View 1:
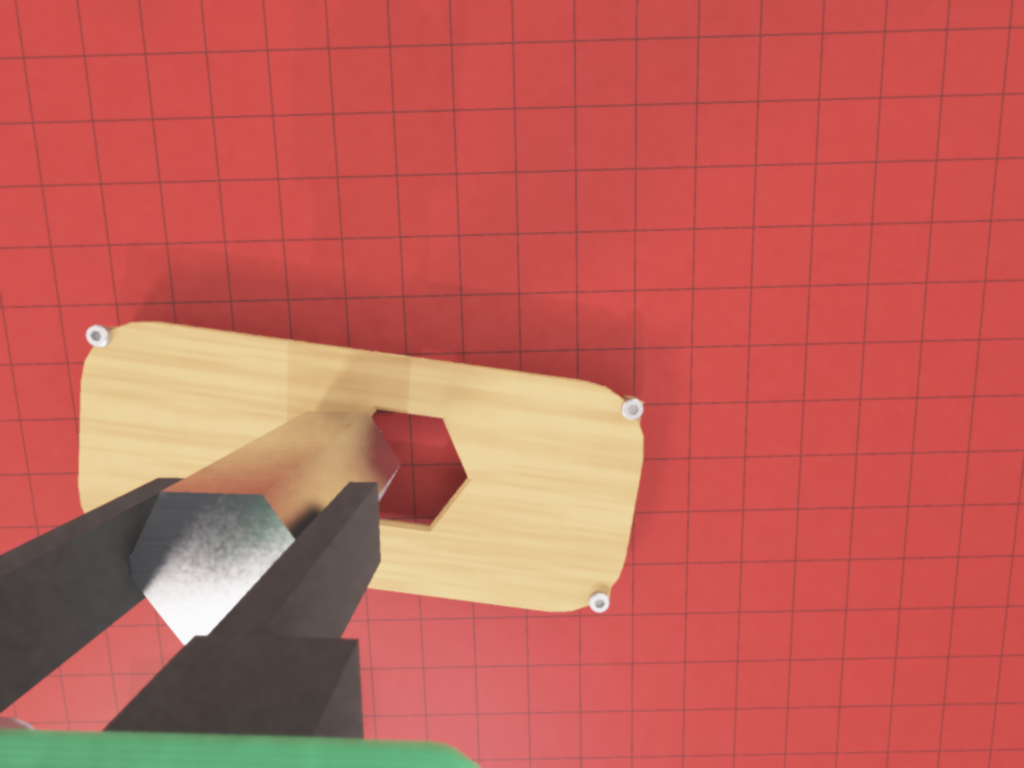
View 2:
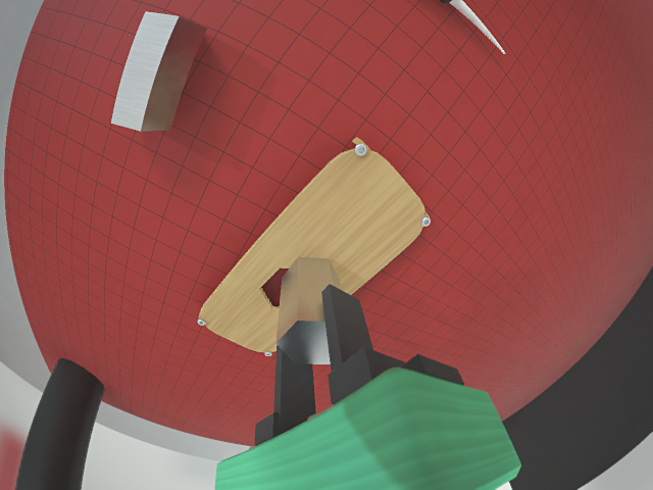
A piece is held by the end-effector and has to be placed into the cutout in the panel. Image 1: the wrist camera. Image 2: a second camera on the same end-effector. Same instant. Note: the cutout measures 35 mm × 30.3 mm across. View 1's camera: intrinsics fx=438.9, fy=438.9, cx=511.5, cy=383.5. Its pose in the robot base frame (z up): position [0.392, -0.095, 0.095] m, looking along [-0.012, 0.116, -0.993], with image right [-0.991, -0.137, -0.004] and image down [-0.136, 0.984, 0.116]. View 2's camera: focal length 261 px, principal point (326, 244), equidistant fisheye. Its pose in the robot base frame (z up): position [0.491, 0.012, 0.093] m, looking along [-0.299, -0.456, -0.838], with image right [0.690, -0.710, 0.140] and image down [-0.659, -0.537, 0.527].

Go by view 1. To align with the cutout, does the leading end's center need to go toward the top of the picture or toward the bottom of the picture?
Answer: Down
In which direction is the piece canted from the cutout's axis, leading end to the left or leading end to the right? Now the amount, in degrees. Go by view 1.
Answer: Right, 1 degree
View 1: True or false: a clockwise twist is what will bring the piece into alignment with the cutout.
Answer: True
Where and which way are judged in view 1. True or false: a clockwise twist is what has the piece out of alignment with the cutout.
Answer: False
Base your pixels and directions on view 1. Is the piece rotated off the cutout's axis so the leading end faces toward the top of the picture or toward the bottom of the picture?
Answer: Up
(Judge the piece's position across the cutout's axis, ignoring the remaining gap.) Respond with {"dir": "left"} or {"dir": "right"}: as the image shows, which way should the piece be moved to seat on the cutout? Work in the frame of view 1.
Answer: {"dir": "right"}
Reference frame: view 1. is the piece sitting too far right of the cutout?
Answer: no
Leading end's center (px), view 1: (341, 462)
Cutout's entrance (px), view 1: (402, 469)
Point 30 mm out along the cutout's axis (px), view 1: (364, 517)
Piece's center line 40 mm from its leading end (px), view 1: (244, 551)
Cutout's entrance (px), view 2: (291, 292)
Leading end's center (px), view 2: (311, 279)
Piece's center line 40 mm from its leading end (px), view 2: (314, 334)
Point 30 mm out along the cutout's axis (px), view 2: (294, 332)
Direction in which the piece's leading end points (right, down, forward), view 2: [-0.08, -0.47, 0.88]
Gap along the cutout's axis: 3 mm
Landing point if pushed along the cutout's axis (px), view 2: (310, 276)
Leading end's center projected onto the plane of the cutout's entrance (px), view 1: (345, 459)
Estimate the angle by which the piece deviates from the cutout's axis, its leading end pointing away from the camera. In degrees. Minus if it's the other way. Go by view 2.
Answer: 4
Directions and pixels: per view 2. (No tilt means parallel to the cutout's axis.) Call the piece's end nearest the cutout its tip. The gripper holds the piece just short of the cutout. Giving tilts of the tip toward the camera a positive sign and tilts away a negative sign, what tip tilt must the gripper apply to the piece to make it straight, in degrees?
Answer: +4°
